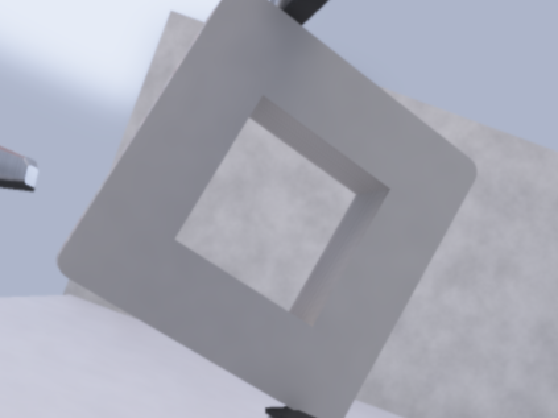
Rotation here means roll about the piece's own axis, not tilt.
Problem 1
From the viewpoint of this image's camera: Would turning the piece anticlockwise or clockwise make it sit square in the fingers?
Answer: anticlockwise
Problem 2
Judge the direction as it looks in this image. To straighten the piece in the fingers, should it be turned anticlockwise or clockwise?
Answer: anticlockwise
